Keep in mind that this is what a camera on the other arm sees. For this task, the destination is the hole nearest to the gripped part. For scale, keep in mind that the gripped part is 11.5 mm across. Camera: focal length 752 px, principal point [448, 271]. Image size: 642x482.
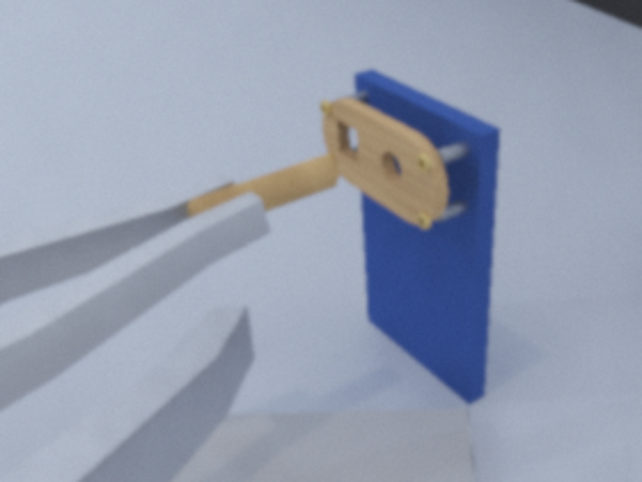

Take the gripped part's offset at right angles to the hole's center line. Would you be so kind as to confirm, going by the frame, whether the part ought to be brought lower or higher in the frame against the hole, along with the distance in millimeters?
Lower, 6 mm
